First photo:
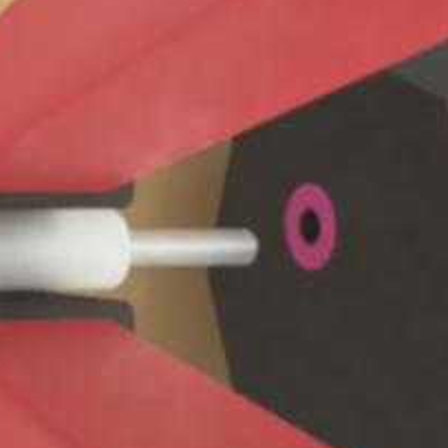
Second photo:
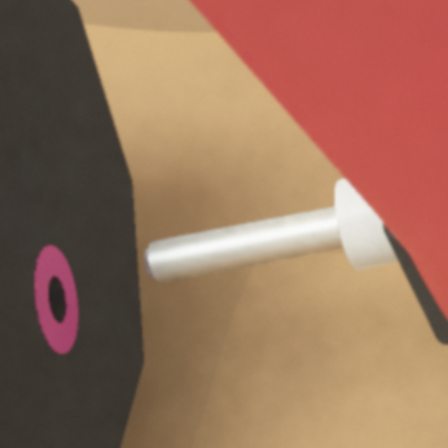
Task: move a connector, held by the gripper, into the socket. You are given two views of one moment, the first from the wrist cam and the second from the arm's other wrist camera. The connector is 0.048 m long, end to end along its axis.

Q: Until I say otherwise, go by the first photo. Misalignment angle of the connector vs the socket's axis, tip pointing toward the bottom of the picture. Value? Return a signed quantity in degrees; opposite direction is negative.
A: +1
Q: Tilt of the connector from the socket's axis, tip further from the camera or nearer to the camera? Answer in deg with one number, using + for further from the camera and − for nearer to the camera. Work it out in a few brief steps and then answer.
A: If it were straight, the connector would be seen about 61° from end-on
It's seen about 53° from end-on
Its back end leans 61 - 53 = 8° nearer to the camera, so its tip points further from the camera
=> +8
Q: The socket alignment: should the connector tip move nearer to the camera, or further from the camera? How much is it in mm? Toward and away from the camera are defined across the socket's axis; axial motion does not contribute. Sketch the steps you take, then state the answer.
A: The first photo: tip at x=249, y=246, socket at x=310, y=226
The second photo: tip at x=151, y=263, socket at x=56, y=299
Let g be the gap along the axis, d the offset away from the first photo's camera, and s the offset downward in the first photo
s ≈ 2.1 mm
In the first photo it looks 6.4 mm out along the axis: 0.85 g + 0.52 d = 6.4
In the second photo it looks -2.1 mm across the axis (down is positive): 0.54 d - 0.84 s = -2.1
Solving: g = 7.9 mm, d = -0.6 mm
=> 0.6 mm further
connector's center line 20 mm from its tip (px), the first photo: x=91, y=248
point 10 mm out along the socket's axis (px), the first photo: x=227, y=229
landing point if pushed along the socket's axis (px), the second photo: x=56, y=276
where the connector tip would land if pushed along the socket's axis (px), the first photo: x=314, y=244
